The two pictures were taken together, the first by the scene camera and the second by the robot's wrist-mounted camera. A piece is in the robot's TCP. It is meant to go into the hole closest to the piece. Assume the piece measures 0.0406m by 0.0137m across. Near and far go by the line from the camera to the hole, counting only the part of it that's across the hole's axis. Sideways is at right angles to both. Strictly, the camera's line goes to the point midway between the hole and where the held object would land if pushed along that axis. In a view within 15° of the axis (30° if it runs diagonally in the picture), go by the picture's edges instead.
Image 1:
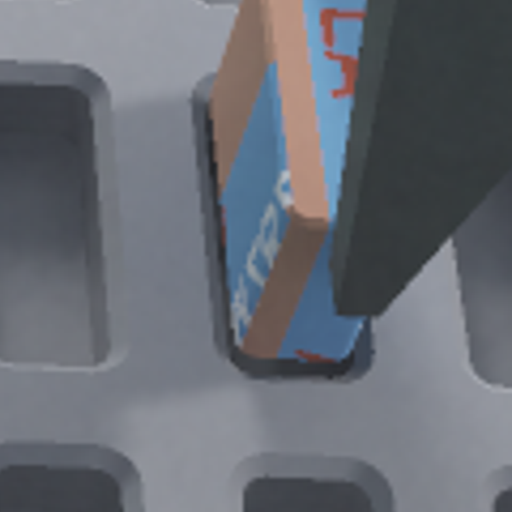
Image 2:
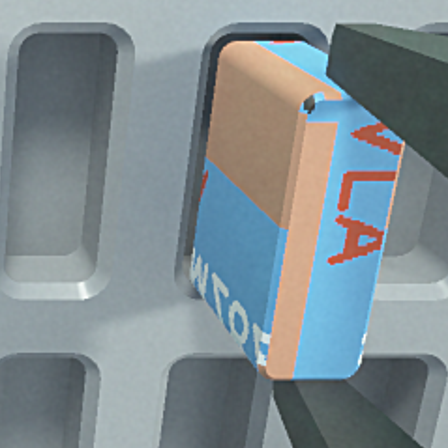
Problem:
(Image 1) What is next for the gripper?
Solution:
It's lined up and straight, so guide it straight in.
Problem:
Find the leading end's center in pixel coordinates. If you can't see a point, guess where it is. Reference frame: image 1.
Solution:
(277, 221)
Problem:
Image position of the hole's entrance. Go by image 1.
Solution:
(280, 222)
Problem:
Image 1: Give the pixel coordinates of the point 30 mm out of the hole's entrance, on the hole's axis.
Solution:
(338, 70)
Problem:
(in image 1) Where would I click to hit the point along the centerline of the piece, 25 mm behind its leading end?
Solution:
(325, 95)
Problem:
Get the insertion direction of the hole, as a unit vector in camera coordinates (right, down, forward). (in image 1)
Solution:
[-0.03, 0.57, 0.82]
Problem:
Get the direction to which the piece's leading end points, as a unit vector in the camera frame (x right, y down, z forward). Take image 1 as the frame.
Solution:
[-0.03, 0.57, 0.82]
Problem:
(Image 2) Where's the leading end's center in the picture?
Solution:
(246, 168)
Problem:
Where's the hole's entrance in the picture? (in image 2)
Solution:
(248, 168)
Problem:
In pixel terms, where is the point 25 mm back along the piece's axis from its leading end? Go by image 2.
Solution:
(322, 236)
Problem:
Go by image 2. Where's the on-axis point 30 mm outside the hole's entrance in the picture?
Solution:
(342, 252)
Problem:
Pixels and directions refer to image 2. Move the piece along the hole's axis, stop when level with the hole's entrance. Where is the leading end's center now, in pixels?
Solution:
(246, 167)
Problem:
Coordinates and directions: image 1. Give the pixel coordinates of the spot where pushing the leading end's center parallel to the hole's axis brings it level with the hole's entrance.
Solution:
(277, 222)
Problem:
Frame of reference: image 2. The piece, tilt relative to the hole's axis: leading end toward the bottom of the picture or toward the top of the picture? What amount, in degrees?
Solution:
0°
